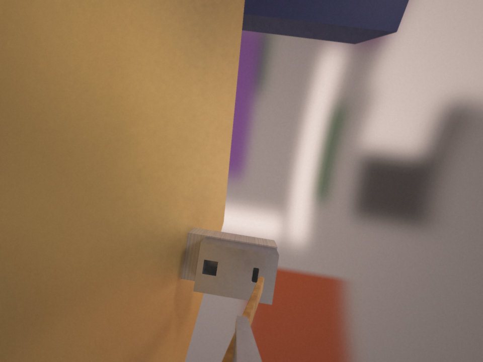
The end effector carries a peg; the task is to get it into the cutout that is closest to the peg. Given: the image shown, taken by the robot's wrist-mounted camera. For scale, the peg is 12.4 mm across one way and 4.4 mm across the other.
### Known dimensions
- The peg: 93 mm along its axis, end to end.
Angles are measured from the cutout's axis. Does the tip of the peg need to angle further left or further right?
Further left
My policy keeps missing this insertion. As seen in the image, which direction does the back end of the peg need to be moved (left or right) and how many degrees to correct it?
Right, 12 degrees
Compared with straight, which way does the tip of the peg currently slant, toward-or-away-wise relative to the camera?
Away from the camera
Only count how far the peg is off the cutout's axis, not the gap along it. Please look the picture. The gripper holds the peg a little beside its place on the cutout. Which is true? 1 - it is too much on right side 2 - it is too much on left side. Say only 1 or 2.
1
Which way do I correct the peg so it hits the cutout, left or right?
left
